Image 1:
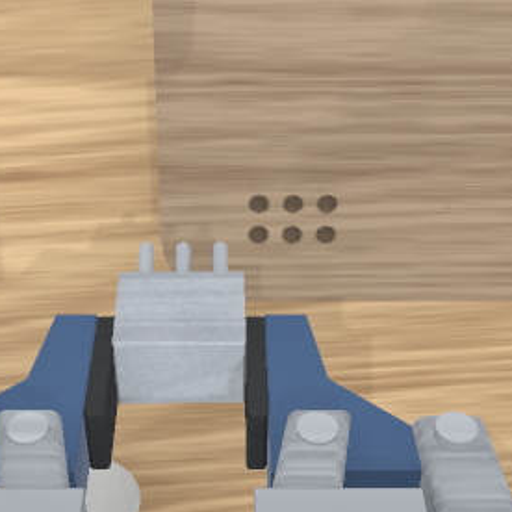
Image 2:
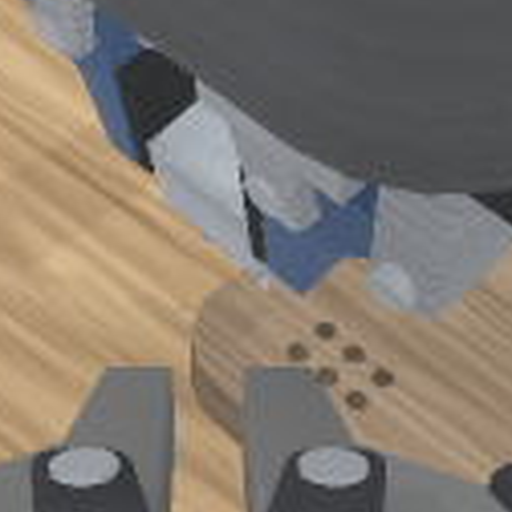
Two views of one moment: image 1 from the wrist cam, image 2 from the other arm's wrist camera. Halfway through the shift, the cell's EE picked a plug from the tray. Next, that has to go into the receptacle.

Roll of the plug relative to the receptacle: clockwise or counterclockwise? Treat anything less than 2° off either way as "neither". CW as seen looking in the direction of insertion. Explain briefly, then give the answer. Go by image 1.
Across its tip, its midline runs from [142, 261] to [225, 261]
Matched to the receptacle, that would run from [142, 261] to [225, 261]
So it's rolled about 0°
Answer: neither
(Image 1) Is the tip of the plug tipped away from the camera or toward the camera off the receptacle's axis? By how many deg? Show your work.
Tip at [183, 261]
20 mm back along its center line: [180, 365]
If it were straight, that would be at [177, 338]
The difference has a component of 29.2 px away from the camera
At about 6.72 px/mm, that's 29.2 / 6.72 = 4.3 mm
Its back end leans asin(4.3 / 20) = 12° that way, so its tip points toward the camera
Answer: 12° toward
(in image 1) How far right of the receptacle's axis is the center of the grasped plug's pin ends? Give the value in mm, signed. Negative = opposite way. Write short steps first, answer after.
Tip at [183, 261], receptacle at [292, 220]
Gap along the axis ≈ 10.8 mm
Pushed straight in, it lands at [186, 227]
Its miss has a component of 106.2 px left
Scale that way ≈ 6.68 px/mm
Offset = 106.2 / 6.68 = 15.9 mm
Answer: -15.9
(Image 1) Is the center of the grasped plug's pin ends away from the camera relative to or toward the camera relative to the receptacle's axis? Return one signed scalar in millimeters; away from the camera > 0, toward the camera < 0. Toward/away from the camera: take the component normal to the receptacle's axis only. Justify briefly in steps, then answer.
Image 1: tip at [183, 261], receptacle at [292, 220]
Image 2: tip at [251, 246], receptacle at [340, 363]
Let g be the gap along the axis, d the offset away from image 1's camera, and s the offset to the right in image 1
s ≈ -15.9 mm
In image 1 it looks 3.8 mm out along the axis: 0.44 g + 0.89 d + 0.1 s = 3.8
In image 2 it looks 12.6 mm out along the axis: 0.56 g - 0.7 d - 0.44 s = 12.6
Solving: g = 10.9 mm, d = 0.7 mm
Answer: 0.7
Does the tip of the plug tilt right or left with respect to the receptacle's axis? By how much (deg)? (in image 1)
0°
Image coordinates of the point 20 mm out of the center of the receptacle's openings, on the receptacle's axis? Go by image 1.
[301, 287]
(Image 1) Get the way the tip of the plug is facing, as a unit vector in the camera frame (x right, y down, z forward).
[-0.01, -0.65, 0.76]
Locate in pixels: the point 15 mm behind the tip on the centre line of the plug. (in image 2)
[238, 181]
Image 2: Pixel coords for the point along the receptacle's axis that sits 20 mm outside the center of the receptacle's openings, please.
[359, 268]
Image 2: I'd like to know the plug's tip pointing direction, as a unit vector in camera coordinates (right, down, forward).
[0.14, 0.45, 0.88]
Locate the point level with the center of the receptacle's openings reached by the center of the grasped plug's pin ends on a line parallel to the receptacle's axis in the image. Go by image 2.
[248, 297]
